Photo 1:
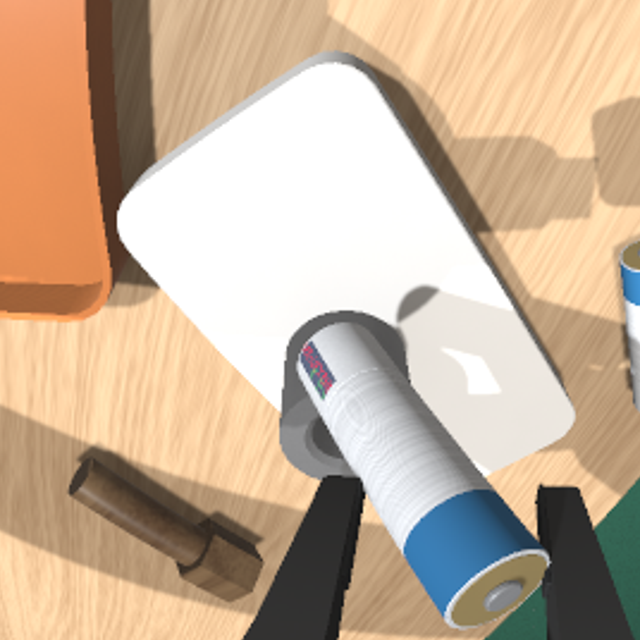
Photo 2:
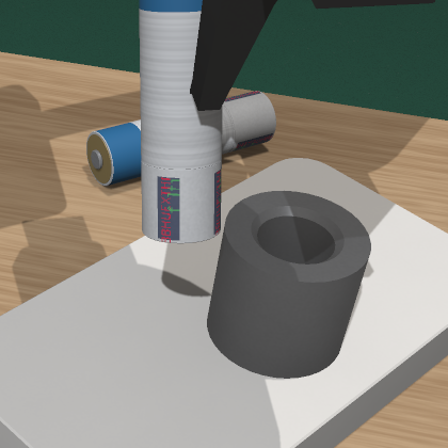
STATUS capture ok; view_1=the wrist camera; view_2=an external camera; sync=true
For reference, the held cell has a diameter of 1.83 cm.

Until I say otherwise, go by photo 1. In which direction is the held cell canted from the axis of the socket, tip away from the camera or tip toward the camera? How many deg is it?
2 degrees away
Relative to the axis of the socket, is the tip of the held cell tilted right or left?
left
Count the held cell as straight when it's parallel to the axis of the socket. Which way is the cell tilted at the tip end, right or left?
Left
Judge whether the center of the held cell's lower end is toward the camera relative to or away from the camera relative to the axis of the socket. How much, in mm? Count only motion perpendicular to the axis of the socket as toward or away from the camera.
30.2 mm toward
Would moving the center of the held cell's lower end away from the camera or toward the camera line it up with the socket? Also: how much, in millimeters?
30.2 mm away
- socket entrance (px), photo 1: x=349, y=439
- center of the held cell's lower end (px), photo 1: x=337, y=357
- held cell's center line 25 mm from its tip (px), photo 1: x=385, y=430
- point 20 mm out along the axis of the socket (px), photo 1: x=352, y=500
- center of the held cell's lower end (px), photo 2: x=181, y=231
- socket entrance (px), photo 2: x=297, y=234
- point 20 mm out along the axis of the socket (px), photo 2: x=314, y=166
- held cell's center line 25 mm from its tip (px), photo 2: x=181, y=126
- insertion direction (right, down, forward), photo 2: [-0.05, 0.75, 0.66]
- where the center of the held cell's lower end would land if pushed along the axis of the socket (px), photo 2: x=178, y=247
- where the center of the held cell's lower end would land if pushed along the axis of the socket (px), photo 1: x=336, y=344
